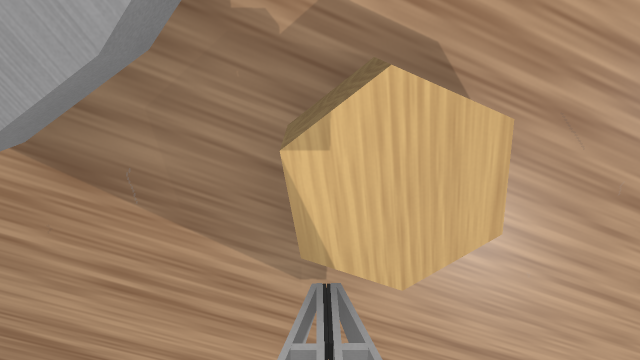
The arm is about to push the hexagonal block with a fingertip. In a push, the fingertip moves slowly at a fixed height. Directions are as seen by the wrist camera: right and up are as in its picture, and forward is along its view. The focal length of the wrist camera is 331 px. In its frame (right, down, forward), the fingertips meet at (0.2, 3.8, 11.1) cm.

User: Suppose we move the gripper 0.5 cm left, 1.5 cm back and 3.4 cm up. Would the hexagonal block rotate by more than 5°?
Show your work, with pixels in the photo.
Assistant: The push goes from (326, 294) to (310, 195).
In the photo, it goes mostly up.
The center of mass is at (388, 176). Projected to the push's height, it's at (386, 172).
The push's line passes left of the center of mass.
Pushing up, left of the center of mass, turns it clockwise.
Answer: Yes.
